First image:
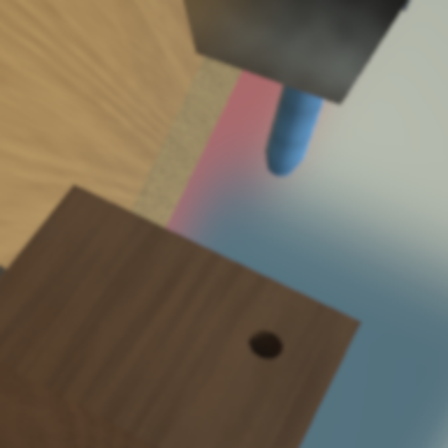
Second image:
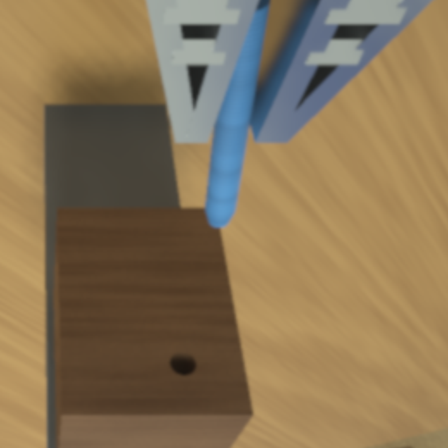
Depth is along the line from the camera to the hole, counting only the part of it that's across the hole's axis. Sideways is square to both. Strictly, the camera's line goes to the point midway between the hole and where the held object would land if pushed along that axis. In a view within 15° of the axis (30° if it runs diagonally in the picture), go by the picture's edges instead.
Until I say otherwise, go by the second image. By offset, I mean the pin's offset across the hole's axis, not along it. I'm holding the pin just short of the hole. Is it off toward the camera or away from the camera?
It's off away from the camera.

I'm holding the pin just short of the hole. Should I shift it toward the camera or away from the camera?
I should shift it toward the camera.

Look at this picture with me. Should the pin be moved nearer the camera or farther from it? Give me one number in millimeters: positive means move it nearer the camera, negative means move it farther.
+6.6 mm

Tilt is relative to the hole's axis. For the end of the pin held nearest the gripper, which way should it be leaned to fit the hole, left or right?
right

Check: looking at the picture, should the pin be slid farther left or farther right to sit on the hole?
Farther right

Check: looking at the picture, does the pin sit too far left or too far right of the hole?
Too far left
